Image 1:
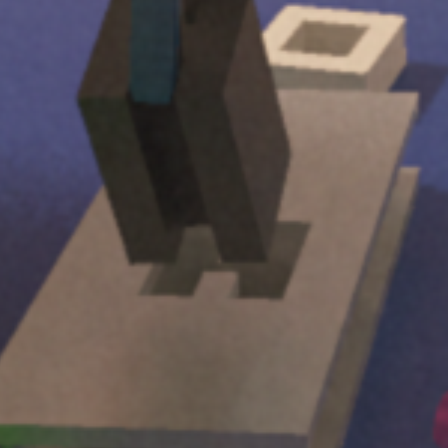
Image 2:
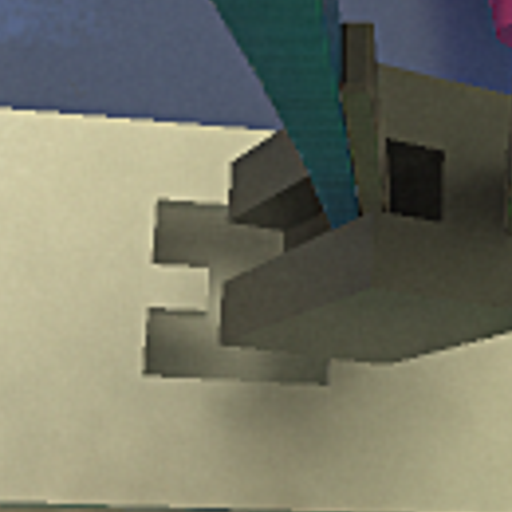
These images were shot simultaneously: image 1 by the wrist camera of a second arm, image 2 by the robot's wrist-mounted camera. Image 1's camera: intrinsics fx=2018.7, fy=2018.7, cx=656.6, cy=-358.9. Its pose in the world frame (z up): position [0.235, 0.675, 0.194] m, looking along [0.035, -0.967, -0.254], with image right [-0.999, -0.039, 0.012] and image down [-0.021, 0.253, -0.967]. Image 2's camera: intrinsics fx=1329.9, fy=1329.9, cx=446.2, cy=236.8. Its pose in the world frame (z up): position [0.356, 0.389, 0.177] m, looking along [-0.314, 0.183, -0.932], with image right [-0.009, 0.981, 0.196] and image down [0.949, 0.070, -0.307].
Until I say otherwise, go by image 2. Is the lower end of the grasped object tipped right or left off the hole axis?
left

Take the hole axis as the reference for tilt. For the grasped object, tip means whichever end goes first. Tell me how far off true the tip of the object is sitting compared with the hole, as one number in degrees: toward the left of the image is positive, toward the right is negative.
20°
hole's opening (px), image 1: (227, 257)
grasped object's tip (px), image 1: (212, 207)
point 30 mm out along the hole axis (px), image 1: (219, 83)
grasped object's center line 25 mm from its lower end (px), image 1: (180, 93)
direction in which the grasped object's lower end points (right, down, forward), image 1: [0.06, 0.83, 0.56]
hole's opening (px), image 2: (242, 291)
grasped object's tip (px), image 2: (310, 265)
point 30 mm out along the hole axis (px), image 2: (258, 211)
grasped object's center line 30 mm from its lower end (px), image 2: (444, 206)
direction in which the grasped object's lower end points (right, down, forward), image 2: [-0.51, 0.21, 0.83]
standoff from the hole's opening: 0.013 m
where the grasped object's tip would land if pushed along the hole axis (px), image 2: (299, 295)
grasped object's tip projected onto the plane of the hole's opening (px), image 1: (216, 282)
